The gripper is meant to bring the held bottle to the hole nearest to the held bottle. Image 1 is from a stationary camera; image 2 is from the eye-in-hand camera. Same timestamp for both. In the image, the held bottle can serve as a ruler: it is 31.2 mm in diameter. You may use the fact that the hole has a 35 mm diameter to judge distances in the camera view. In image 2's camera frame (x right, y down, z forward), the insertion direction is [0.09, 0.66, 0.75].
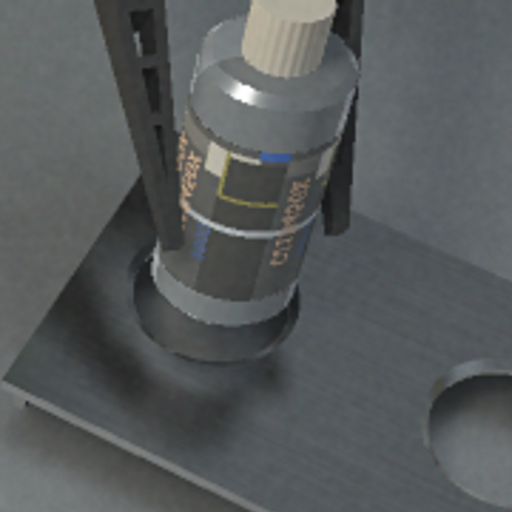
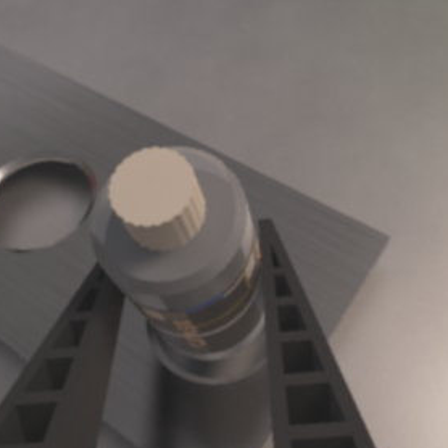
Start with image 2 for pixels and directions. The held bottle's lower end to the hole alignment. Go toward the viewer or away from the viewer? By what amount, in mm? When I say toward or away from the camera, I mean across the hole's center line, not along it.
1 mm toward
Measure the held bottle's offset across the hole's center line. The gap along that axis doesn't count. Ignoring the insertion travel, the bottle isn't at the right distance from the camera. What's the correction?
Bring it closer to the camera.
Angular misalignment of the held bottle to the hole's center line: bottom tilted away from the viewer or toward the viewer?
Away
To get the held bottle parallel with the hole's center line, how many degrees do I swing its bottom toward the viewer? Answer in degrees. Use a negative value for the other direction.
8.9
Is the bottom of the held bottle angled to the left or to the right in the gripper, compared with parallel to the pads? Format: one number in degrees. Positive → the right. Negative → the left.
3.3
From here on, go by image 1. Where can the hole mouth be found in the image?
[212, 293]
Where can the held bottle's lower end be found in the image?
[221, 282]
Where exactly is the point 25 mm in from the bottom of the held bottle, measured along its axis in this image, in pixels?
[245, 191]
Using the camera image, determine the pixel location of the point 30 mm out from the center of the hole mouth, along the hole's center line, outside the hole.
[240, 202]
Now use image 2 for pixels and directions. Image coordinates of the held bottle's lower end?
[211, 300]
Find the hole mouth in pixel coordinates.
[217, 311]
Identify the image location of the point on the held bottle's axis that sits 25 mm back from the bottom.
[195, 269]
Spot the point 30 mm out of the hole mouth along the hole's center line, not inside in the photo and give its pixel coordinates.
[203, 255]
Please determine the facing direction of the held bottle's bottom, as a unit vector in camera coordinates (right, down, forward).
[0.12, 0.52, 0.84]
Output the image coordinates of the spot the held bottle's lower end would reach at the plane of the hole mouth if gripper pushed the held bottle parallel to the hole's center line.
[214, 308]
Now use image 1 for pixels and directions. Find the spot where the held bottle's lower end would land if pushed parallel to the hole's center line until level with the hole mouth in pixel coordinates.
[217, 295]
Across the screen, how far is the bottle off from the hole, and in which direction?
1 mm to the right
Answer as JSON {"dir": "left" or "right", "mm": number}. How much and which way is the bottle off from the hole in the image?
{"dir": "right", "mm": 1}
